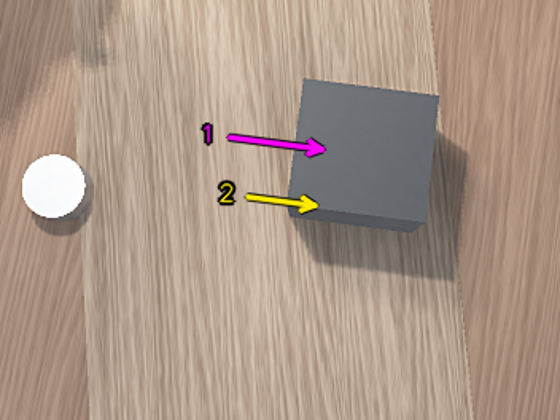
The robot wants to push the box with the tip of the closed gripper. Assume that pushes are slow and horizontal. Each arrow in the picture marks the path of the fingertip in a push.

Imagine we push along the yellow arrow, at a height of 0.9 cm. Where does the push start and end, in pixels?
From [248, 196] to [314, 205]

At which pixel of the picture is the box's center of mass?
[360, 159]

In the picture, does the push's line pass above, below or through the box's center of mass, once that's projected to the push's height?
Below it

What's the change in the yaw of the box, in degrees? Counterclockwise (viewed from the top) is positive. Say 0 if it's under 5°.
18
